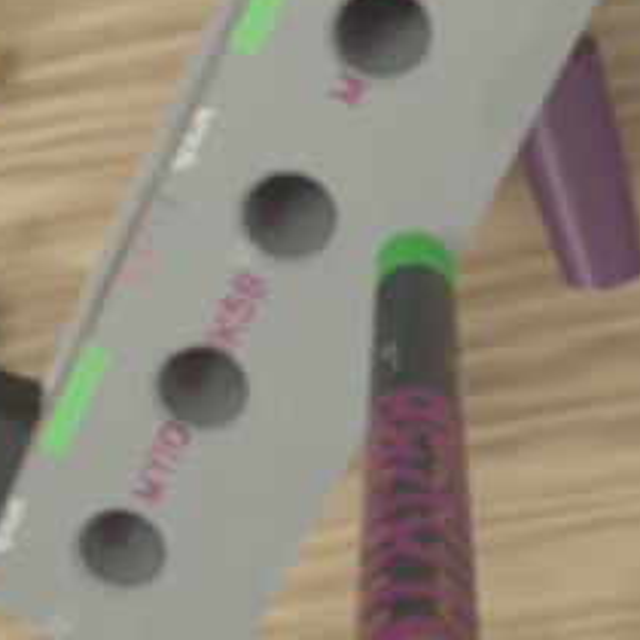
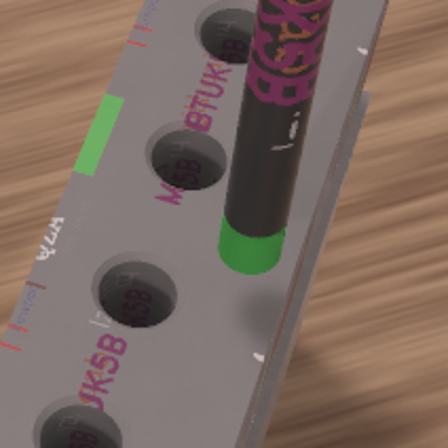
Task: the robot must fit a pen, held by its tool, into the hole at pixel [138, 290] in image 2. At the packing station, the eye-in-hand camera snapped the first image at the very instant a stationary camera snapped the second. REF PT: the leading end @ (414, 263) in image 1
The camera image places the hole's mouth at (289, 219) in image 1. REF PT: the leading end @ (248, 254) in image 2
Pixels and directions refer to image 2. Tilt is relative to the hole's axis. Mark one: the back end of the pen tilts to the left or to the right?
left
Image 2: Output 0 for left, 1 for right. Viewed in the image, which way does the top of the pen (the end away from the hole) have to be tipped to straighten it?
1
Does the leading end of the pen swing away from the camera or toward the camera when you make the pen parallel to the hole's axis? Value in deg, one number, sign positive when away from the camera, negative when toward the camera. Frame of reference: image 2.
1
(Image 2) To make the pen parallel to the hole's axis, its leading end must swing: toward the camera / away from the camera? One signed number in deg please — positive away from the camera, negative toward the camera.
1
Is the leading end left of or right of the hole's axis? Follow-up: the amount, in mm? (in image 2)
12.3 mm right
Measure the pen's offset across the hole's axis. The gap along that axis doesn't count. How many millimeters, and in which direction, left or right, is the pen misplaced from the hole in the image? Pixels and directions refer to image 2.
12.3 mm, right
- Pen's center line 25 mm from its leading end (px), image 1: (415, 383)
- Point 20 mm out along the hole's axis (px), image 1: (278, 306)
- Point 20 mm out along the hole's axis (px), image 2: (153, 198)
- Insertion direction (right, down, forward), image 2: [0.03, 0.56, 0.83]
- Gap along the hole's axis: 8.0 mm
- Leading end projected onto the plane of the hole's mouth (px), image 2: (239, 289)
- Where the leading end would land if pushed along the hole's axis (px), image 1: (412, 230)
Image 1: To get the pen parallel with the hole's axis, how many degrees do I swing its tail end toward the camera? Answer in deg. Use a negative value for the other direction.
-2
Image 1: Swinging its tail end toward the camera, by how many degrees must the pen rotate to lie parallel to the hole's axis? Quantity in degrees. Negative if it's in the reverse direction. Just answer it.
-2
